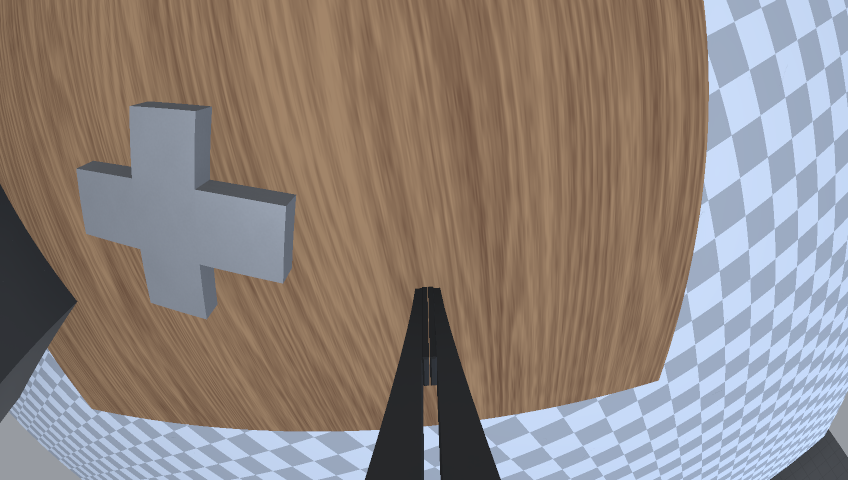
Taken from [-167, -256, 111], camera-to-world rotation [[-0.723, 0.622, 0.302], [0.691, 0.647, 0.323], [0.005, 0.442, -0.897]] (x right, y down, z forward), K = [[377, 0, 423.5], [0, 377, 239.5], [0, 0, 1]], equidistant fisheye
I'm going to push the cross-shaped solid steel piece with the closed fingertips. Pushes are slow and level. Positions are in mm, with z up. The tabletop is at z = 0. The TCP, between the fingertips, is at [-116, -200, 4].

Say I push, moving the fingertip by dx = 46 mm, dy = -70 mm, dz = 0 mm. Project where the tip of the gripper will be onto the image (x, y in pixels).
[202, 251]

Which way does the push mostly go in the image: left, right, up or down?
left

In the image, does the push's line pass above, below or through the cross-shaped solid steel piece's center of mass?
Below it

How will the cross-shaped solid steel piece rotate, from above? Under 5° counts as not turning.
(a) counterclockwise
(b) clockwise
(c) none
b

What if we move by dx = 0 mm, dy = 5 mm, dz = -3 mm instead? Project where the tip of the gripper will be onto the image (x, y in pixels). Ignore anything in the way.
[437, 302]

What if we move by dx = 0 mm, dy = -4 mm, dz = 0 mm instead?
[420, 293]

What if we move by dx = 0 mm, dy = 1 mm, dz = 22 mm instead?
[431, 342]
